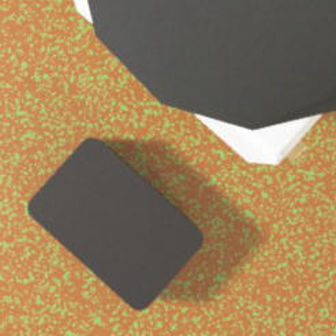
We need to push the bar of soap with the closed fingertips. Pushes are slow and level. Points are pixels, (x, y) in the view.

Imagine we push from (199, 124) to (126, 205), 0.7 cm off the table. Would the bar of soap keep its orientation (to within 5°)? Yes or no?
Yes
